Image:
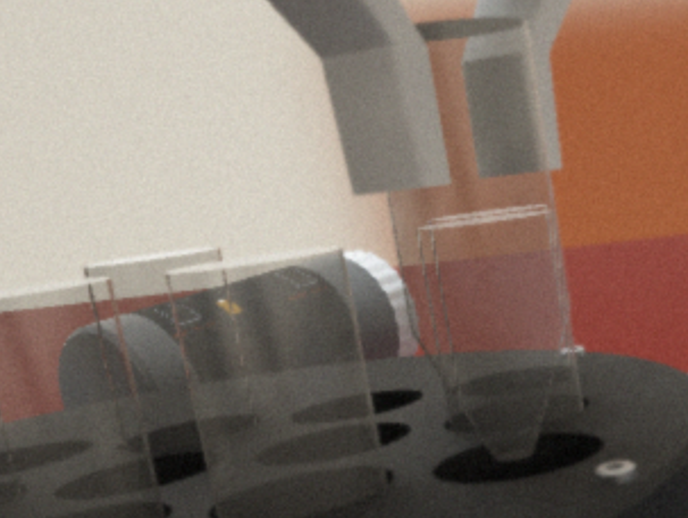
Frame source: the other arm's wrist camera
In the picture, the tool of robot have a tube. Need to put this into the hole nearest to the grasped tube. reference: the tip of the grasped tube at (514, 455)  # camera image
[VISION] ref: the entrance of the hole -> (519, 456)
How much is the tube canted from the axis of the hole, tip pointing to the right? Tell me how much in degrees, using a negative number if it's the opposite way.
0
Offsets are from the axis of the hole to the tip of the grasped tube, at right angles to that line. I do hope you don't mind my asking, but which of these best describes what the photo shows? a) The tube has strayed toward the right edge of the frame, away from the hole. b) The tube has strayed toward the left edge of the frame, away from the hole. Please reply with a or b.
b
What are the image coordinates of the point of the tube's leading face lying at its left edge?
(495, 458)
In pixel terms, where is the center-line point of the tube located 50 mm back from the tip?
(470, 188)
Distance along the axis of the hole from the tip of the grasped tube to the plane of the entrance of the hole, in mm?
0.2 mm
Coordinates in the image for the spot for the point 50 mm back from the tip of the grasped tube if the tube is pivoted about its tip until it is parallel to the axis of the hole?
(470, 188)
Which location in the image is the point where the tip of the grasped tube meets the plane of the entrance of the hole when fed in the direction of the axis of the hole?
(514, 456)
